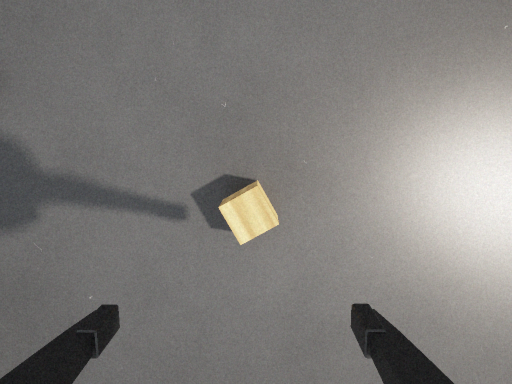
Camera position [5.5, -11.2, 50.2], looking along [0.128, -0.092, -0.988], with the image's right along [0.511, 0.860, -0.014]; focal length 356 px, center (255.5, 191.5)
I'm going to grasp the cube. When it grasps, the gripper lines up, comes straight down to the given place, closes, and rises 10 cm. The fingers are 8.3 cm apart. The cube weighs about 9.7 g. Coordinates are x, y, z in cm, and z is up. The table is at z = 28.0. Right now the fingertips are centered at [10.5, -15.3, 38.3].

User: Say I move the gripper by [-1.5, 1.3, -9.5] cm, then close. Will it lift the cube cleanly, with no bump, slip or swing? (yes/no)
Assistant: yes
